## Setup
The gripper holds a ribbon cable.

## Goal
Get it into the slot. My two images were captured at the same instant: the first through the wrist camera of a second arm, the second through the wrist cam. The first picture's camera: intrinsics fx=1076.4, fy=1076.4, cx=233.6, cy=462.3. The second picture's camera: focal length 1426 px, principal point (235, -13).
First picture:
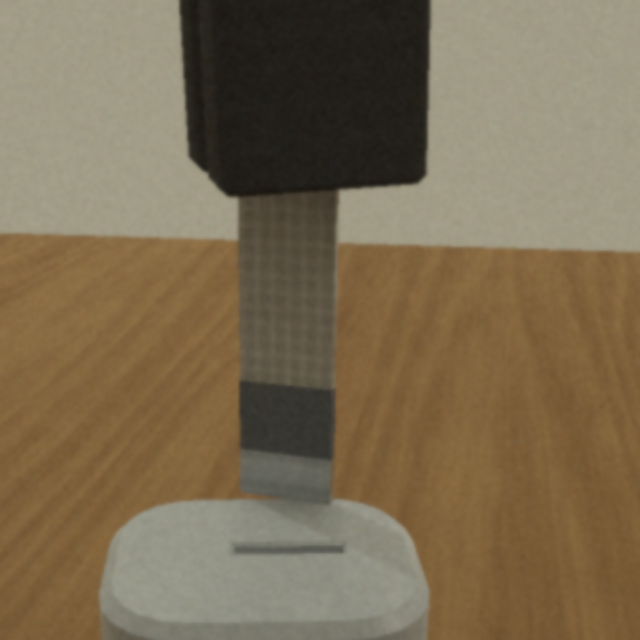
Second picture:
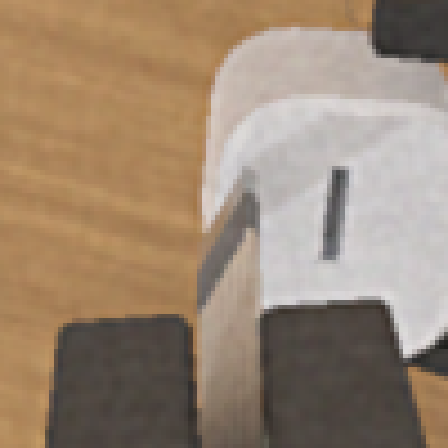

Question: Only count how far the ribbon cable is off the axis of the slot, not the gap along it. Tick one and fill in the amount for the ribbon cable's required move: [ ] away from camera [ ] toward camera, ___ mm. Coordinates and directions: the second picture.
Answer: Away from camera, 2.5 mm
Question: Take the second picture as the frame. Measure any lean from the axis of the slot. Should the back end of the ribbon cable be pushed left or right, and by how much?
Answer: Right, 1.9°
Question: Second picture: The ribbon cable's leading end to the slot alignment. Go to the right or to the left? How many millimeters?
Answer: 8.6 mm right
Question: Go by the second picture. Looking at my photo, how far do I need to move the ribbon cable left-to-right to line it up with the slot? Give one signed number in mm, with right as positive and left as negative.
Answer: +8.6 mm
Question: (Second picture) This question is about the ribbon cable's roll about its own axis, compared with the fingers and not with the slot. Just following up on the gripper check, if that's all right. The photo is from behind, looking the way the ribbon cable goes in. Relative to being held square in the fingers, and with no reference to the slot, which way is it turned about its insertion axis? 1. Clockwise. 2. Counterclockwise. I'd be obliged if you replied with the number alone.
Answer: 1
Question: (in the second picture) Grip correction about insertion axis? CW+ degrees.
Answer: -31.1°
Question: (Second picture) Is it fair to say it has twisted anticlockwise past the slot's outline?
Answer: No
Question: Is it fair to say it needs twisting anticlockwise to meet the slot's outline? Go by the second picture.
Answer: Yes
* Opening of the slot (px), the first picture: (288, 547)
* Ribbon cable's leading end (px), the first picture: (286, 496)
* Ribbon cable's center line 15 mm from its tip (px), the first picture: (287, 324)
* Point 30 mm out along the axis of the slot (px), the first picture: (290, 148)
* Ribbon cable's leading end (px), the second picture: (227, 208)
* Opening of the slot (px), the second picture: (335, 216)
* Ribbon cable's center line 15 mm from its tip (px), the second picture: (229, 309)
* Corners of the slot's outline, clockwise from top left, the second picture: (332, 169), (351, 170), (339, 263), (320, 262)
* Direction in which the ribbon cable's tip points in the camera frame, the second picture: [-0.02, -0.33, 0.94]
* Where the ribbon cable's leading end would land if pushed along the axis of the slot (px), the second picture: (227, 207)
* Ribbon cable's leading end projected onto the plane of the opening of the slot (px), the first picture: (286, 498)
